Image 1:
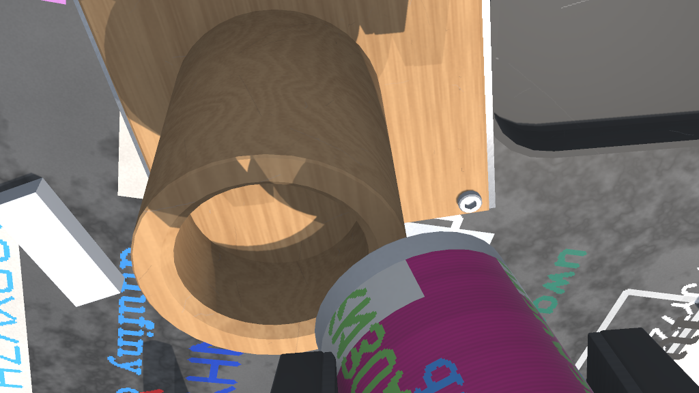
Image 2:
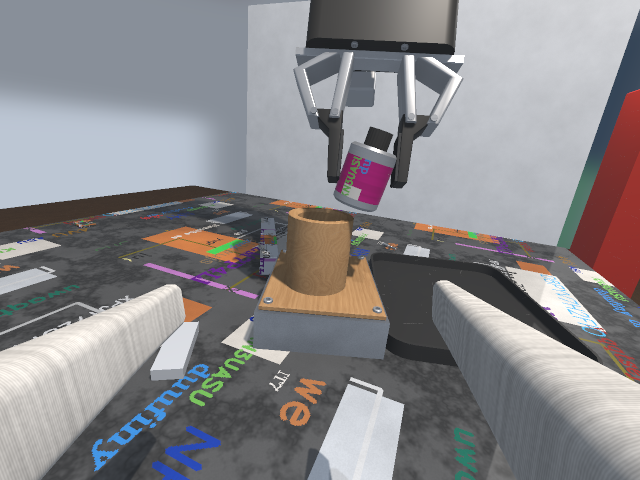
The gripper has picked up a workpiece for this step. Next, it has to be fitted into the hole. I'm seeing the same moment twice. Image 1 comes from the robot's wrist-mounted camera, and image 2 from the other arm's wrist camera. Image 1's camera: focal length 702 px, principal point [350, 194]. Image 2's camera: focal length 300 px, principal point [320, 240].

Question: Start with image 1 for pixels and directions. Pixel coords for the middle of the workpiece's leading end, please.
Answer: [409, 301]
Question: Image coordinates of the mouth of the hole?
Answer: [272, 268]
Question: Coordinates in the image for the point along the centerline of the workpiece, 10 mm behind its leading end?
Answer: [431, 346]
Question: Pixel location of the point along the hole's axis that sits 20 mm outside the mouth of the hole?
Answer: [268, 357]
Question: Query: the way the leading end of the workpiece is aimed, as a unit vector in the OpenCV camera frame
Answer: [-0.29, -0.59, 0.75]
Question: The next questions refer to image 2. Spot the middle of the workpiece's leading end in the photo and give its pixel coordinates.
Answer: [353, 204]
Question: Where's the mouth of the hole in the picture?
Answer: [321, 214]
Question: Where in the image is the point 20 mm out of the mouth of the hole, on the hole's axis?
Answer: [323, 188]
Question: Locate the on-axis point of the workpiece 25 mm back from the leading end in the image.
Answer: [366, 171]
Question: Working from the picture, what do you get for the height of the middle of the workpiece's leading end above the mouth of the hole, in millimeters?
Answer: 11
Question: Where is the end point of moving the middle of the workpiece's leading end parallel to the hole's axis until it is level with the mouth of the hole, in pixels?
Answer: [352, 218]
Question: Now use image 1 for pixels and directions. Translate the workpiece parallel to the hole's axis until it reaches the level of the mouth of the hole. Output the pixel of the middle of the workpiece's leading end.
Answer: [402, 258]
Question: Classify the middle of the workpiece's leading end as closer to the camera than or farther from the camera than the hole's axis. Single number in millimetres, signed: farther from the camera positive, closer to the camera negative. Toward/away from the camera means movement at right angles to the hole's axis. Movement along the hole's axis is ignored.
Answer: -1
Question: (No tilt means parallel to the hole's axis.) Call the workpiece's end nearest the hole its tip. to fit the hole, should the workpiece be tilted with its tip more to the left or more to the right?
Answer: right
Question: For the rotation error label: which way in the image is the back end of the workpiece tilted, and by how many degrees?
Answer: Right, 13°
